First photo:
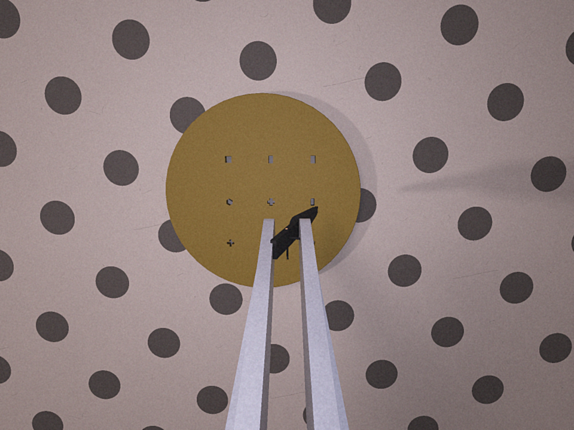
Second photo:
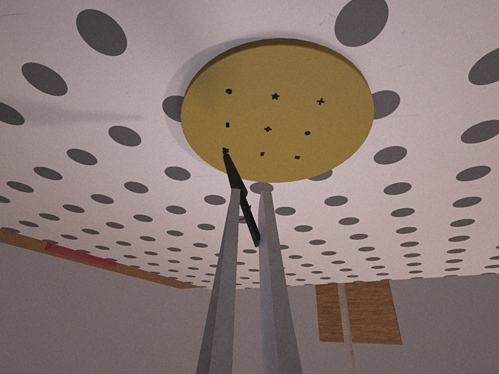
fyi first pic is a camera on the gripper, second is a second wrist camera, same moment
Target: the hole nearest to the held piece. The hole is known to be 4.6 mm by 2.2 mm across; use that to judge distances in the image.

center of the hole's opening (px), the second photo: [227, 125]
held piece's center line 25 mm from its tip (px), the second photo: [234, 179]
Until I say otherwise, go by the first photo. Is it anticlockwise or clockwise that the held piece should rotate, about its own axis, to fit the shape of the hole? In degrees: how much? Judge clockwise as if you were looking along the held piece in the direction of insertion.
Hard to tell from this view: somewhere between 10 degrees clockwise and 29 degrees anticlockwise. A closer look or another angle would help.
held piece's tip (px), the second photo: [223, 149]
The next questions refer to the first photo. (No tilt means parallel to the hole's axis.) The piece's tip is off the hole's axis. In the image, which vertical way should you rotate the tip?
Down
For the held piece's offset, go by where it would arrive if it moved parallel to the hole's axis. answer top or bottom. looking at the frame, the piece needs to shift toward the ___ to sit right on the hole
top
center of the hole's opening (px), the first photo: [312, 202]
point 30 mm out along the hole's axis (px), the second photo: [223, 160]
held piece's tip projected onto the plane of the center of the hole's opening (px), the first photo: [313, 205]
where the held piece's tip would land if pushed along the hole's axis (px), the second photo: [226, 122]
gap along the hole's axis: 23.3 mm
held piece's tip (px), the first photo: [316, 209]
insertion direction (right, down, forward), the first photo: [0.00, -0.15, 0.99]
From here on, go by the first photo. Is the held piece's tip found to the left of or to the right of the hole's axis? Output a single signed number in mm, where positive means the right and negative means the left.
+0.5
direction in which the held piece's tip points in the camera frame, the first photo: [0.34, -0.26, 0.90]
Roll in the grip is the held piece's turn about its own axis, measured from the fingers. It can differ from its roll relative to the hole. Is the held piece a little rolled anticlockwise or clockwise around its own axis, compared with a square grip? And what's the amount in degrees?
Can't tell exactly from this view: probably between 17 degrees clockwise and 22 degrees anticlockwise. I'd look again from closer, or from another side.
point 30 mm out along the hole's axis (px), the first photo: [316, 207]
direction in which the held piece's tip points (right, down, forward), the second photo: [-0.31, -0.77, 0.56]
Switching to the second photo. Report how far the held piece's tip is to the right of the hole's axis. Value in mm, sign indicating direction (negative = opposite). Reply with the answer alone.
-0.6
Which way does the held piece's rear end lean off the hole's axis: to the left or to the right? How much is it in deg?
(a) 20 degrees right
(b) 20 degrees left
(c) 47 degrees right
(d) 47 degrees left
a
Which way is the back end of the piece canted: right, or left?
It's canted right.
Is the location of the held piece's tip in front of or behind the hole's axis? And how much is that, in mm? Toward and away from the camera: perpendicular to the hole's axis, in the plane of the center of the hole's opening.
in front, 1.9 mm
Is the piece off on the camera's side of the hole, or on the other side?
the camera's side
